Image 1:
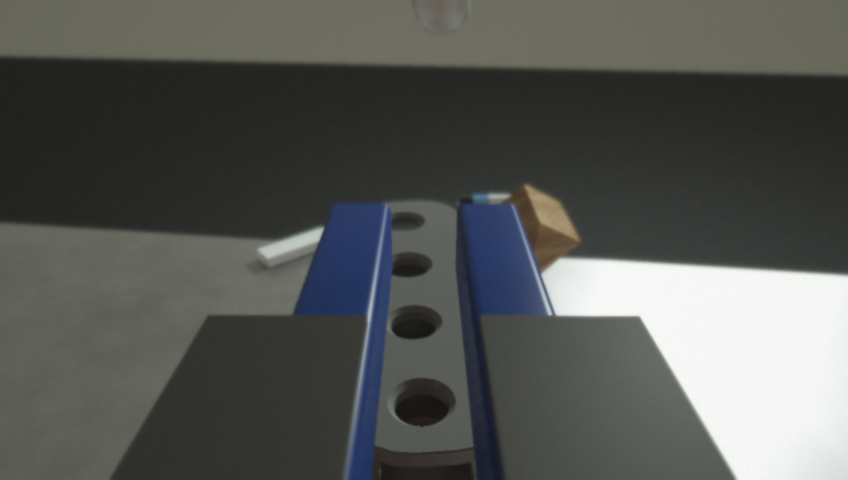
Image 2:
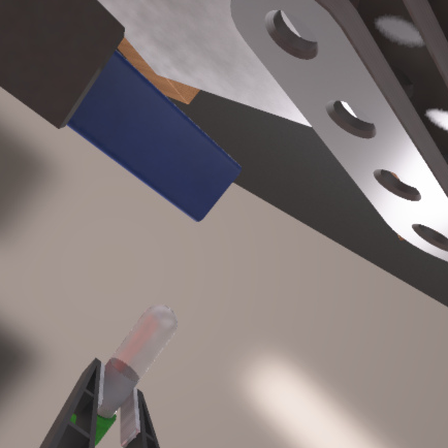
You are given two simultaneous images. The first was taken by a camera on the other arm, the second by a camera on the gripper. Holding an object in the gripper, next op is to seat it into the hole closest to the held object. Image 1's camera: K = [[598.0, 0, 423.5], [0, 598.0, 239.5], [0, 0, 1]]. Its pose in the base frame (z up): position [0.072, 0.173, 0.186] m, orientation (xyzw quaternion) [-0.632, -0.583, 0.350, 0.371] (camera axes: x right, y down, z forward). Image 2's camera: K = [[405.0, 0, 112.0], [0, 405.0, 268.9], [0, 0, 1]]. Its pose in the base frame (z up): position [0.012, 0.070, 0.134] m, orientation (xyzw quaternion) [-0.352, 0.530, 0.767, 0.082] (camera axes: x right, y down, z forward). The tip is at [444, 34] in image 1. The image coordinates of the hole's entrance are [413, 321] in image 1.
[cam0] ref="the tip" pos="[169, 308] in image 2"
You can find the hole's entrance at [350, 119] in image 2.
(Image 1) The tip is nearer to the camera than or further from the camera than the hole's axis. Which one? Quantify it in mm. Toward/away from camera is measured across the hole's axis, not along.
Further, 4.1 mm

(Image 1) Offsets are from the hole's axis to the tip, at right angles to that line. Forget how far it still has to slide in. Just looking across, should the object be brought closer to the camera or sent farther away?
closer

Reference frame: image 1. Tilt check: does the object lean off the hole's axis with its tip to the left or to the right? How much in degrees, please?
Right, 6°

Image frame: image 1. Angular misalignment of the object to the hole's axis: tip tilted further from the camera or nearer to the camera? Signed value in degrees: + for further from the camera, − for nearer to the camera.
-2

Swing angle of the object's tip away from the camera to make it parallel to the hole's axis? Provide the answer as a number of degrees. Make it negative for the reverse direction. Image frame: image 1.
2

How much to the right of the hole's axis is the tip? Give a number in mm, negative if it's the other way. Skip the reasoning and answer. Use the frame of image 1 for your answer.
8.9

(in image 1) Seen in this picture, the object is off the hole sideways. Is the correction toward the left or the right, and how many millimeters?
Toward the left, 8.9 mm
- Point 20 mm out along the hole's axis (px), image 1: [412, 264]
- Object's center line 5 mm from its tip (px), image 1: [442, 12]
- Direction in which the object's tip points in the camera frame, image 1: [0.11, 0.89, 0.45]
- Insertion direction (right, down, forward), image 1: [0.01, 0.88, 0.48]
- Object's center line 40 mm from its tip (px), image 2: [107, 392]
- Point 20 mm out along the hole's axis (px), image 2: [303, 172]
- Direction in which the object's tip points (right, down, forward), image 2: [0.57, -0.81, -0.12]
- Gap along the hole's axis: 82.8 mm
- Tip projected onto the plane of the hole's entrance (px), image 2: [334, 123]
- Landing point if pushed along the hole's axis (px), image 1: [442, 313]

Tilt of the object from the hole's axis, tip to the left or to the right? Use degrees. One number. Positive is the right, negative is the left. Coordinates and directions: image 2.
-5

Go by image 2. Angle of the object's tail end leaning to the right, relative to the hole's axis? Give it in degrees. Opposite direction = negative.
5

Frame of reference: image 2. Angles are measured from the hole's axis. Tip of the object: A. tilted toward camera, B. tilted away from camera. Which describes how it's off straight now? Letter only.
B

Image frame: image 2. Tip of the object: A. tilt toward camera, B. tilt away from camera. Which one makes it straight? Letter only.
A
